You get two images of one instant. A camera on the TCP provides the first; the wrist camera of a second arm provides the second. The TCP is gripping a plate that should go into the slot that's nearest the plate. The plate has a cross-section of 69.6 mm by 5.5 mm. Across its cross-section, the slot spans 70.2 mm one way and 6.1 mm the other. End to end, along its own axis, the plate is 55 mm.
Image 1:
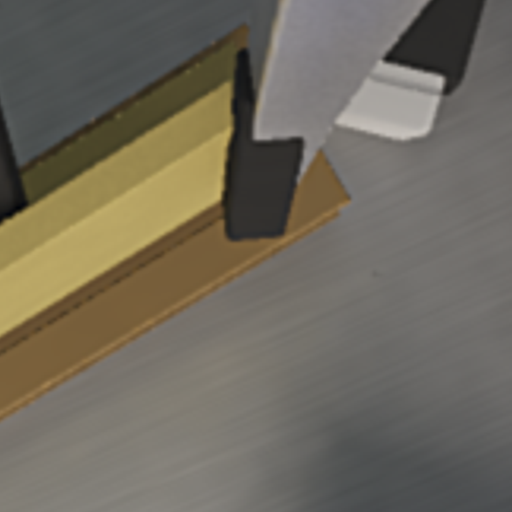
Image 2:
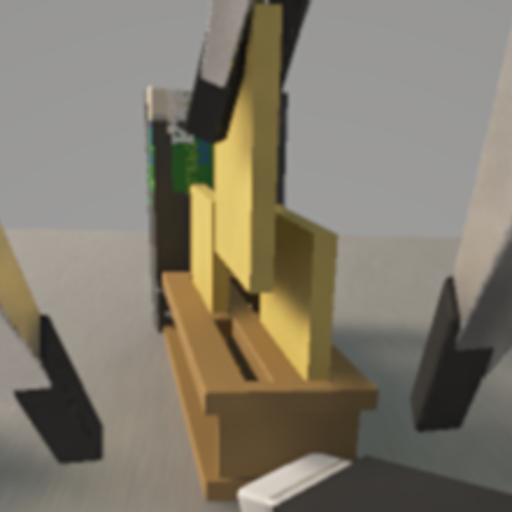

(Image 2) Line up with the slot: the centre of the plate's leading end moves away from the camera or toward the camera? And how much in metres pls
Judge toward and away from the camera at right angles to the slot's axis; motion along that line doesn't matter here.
0.0001 m toward
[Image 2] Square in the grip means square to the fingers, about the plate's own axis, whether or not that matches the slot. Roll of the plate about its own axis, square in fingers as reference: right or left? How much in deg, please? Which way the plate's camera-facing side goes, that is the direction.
26 degrees right
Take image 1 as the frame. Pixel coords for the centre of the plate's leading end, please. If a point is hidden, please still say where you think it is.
(117, 245)
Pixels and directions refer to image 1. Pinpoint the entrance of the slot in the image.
(129, 255)
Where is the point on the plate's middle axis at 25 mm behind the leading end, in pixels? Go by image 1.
(99, 231)
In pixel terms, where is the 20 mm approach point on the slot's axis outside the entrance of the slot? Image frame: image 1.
(118, 245)
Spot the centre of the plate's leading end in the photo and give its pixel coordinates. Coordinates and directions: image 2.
(239, 268)
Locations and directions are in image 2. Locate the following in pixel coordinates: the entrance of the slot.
(238, 345)
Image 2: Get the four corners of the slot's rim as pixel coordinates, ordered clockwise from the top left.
(213, 318), (233, 318), (271, 380), (246, 381)
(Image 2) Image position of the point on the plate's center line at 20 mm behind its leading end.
(240, 186)
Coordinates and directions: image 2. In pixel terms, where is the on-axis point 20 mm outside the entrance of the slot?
(239, 270)
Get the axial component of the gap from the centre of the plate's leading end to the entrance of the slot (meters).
0.0204
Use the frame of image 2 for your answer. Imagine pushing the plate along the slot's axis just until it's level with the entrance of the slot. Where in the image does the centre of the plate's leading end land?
(238, 345)
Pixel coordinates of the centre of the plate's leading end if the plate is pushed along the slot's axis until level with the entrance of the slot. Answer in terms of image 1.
(128, 255)
